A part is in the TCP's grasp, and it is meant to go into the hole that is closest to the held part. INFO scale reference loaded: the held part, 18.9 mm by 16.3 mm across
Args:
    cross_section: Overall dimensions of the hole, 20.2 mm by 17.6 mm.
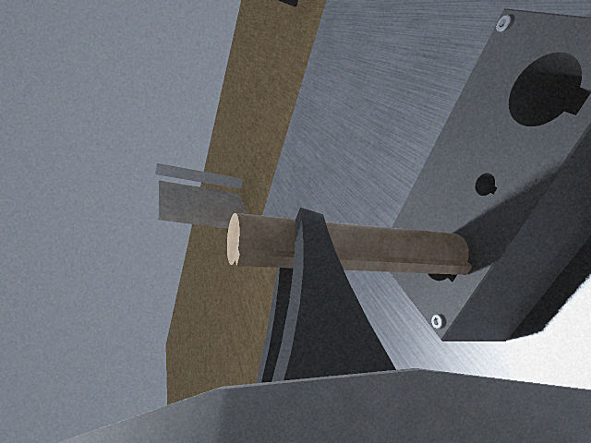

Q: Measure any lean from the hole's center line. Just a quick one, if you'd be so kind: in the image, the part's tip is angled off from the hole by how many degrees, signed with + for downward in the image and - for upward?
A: -2.6°

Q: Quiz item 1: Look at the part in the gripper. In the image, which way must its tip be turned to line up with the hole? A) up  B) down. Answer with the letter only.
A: B

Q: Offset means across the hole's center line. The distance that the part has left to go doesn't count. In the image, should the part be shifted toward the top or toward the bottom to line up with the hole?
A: Toward the bottom

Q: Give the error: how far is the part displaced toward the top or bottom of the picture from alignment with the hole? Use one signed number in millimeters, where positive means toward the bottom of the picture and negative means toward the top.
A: -3.3 mm

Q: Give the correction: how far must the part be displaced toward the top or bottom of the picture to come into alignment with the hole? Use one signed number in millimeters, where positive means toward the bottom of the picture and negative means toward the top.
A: +3.3 mm

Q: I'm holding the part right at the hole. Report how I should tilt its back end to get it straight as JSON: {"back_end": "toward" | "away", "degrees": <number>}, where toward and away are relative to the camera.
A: {"back_end": "toward", "degrees": 1.6}

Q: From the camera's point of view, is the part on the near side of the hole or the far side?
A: The near side.

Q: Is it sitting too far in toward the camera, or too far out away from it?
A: Too far in toward the camera
